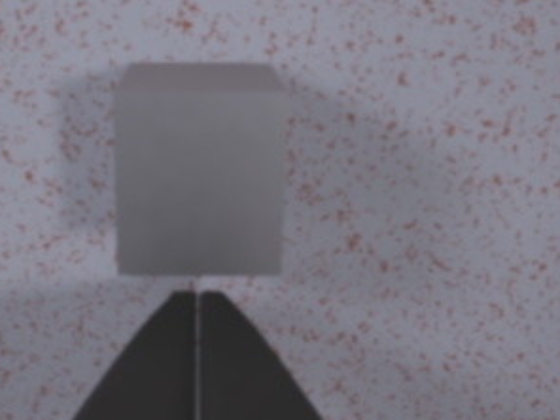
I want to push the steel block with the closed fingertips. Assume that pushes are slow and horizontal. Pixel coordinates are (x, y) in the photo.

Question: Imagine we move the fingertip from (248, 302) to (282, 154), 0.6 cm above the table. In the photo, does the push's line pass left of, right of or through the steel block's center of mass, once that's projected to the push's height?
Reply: Right of it

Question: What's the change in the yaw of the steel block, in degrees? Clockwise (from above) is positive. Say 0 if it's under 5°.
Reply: -28
